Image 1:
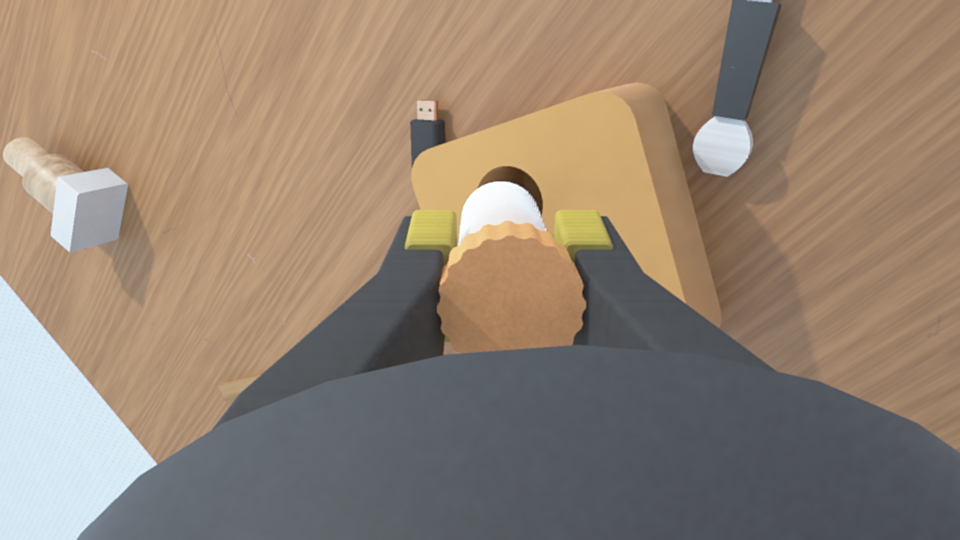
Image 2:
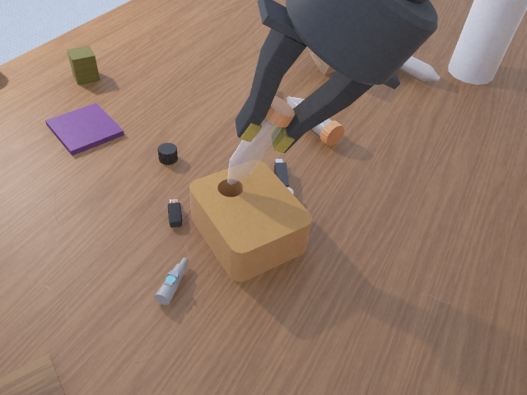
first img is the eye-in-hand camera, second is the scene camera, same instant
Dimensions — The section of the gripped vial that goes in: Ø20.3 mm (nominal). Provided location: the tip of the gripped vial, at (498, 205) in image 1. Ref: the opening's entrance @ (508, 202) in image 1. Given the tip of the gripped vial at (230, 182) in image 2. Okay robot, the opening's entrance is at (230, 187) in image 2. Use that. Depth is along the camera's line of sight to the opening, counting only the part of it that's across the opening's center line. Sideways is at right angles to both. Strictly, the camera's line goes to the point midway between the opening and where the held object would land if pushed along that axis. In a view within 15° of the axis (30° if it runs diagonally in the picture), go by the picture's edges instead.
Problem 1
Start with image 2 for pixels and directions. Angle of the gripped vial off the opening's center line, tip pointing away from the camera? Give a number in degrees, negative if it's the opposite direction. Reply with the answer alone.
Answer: -7
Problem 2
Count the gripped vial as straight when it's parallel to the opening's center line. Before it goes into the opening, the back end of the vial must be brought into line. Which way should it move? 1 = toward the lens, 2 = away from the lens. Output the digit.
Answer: 1
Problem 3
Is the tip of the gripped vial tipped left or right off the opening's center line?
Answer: Left
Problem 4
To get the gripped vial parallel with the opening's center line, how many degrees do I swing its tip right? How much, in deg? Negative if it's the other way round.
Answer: 26
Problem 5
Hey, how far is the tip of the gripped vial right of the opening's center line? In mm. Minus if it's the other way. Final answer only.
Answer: -0.6
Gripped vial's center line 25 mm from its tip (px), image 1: (501, 227)
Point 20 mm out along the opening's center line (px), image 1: (477, 218)
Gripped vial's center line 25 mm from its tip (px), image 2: (244, 160)
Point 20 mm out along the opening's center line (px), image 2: (231, 169)
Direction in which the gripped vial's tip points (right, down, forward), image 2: [-0.50, 0.69, 0.53]
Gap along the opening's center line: 5.7 mm
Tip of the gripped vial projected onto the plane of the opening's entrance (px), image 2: (229, 187)
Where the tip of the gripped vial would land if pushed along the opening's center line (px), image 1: (507, 201)
